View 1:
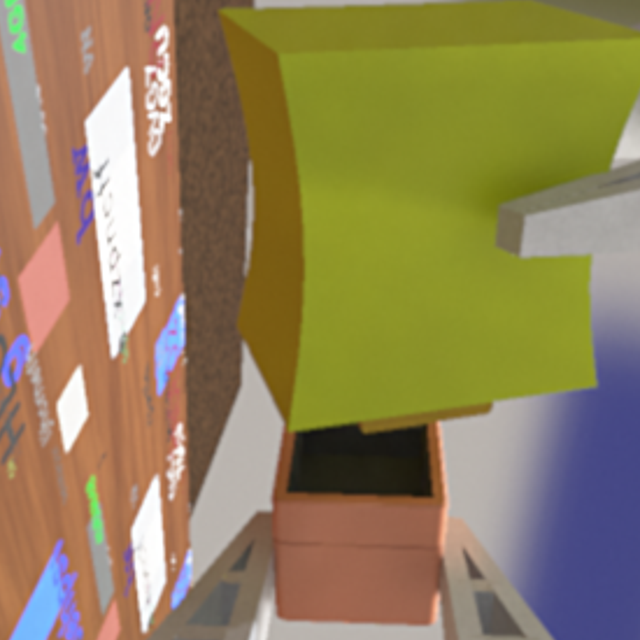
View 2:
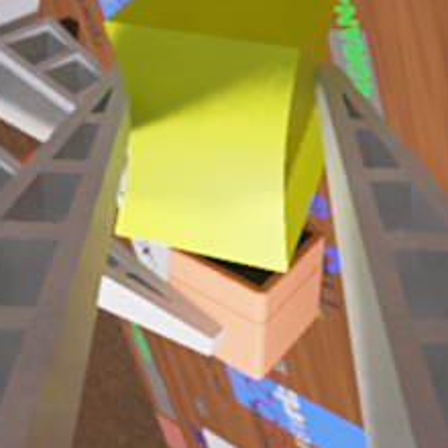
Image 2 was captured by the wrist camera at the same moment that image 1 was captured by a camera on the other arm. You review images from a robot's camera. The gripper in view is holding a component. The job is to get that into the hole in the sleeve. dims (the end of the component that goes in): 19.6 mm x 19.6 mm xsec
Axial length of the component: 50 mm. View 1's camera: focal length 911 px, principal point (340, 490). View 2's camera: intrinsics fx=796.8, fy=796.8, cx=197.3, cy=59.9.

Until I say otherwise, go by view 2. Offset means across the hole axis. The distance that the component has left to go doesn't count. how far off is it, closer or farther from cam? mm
closer, 5 mm
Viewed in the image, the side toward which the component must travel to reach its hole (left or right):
Right
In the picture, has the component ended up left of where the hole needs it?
Yes
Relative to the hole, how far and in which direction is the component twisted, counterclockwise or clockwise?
It's twisted 19° counterclockwise.
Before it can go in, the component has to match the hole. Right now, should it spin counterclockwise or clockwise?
clockwise
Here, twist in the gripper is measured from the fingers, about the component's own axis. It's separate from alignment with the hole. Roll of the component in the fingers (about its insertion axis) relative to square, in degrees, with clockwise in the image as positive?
16°
